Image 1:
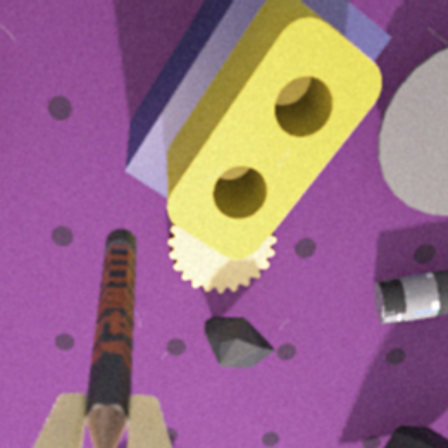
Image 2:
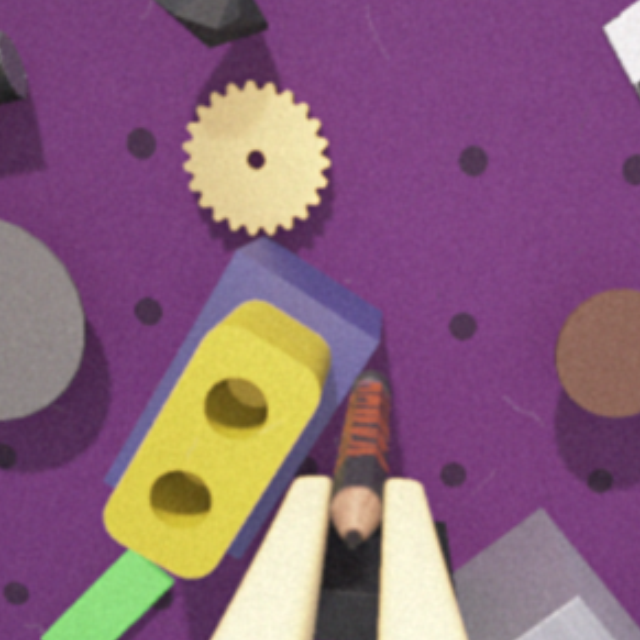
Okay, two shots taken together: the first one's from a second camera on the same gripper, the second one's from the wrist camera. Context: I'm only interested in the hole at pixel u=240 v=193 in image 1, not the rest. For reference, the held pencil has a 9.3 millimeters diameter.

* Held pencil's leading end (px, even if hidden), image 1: (121, 241)
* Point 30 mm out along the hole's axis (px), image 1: (250, 231)
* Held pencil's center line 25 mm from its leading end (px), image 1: (118, 279)
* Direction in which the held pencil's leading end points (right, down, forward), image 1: [0.00, -0.59, 0.81]
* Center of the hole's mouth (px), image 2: (236, 408)
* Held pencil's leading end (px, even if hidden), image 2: (371, 388)
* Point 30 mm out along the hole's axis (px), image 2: (215, 439)
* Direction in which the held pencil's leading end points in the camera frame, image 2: [-0.02, -0.33, 0.94]
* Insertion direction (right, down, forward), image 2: [-0.02, -0.33, 0.94]
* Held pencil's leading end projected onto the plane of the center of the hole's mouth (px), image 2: (372, 374)
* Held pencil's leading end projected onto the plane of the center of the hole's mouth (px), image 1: (123, 220)
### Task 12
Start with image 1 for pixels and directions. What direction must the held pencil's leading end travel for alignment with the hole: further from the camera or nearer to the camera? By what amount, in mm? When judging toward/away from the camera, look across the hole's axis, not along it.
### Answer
5.1 mm nearer
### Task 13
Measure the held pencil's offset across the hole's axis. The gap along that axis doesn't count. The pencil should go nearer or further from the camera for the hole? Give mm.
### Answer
Nearer, 5.1 mm.
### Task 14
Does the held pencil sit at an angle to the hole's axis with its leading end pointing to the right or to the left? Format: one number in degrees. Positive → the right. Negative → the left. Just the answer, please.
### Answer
0
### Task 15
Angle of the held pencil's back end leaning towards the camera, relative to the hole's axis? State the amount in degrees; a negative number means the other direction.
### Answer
0
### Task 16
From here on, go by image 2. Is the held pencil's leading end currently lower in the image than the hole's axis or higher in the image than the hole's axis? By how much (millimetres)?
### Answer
8.9 mm higher
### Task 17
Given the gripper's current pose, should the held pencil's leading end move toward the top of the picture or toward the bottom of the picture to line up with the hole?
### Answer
Down
